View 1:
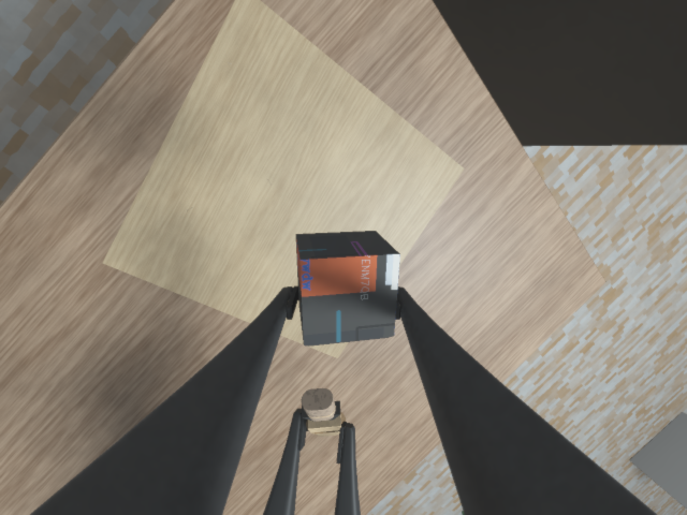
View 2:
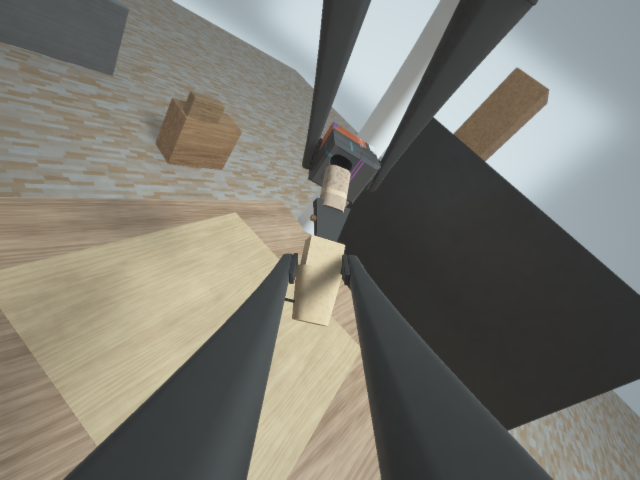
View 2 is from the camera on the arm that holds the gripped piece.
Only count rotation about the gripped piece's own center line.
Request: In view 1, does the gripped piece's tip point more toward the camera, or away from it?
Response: Toward

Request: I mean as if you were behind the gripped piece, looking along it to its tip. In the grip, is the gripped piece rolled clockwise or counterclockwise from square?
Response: Clockwise

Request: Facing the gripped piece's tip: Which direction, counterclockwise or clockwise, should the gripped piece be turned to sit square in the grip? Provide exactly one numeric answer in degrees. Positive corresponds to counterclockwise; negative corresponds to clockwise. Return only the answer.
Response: -21

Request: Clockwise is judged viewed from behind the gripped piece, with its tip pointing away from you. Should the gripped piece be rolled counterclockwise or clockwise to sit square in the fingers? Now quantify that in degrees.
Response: Counterclockwise, 21 degrees
